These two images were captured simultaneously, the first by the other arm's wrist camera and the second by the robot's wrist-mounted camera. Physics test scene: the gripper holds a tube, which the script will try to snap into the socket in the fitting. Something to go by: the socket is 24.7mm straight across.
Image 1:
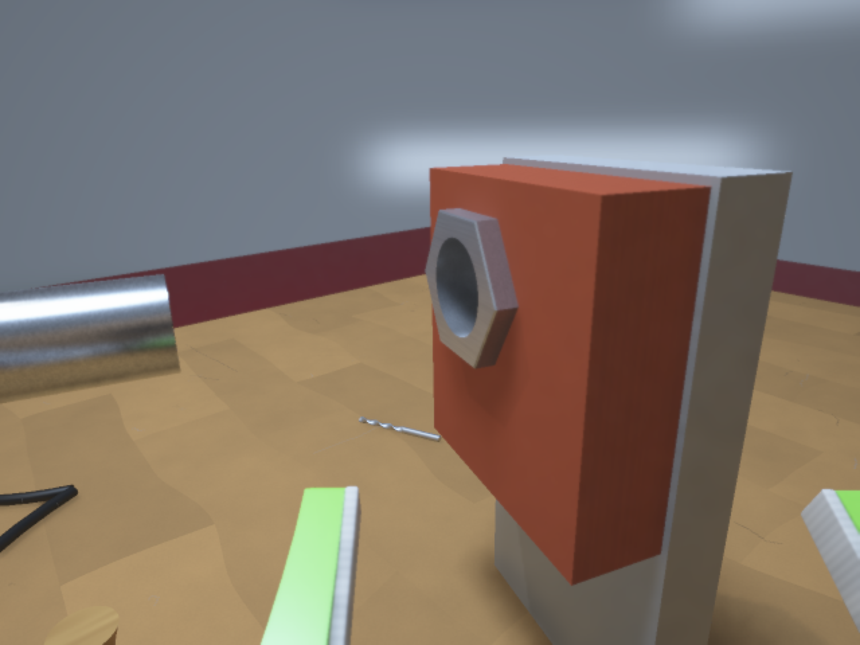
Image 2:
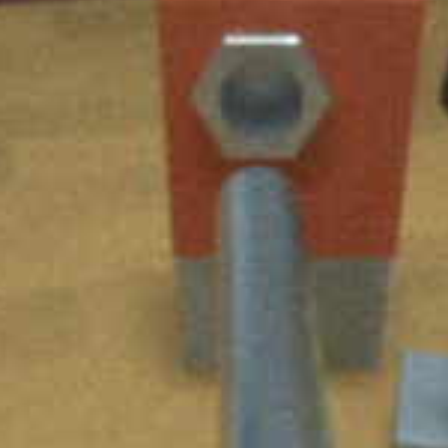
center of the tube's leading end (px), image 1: x=172, y=323
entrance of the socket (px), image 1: x=455, y=287
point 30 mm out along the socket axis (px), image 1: x=336, y=303
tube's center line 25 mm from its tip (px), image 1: x=31, y=343
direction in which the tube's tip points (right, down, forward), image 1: [0.91, -0.16, 0.39]
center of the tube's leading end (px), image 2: x=258, y=206
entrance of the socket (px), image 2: x=260, y=102
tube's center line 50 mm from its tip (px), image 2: x=266, y=321
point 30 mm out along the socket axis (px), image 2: x=259, y=146
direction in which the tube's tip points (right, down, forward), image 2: [-0.04, -0.68, 0.73]
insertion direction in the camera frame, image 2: [0.00, -0.68, 0.73]
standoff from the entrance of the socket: 64.7 mm
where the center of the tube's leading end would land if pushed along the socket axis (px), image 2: x=260, y=101
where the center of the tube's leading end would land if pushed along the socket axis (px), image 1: x=455, y=287

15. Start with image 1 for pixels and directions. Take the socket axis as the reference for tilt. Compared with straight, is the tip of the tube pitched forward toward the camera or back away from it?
The tip is pitched back away from the camera.

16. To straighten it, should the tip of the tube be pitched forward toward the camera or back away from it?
The tip should be pitched forward toward the camera.

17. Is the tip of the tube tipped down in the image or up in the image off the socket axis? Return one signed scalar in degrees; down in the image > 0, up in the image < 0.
-1
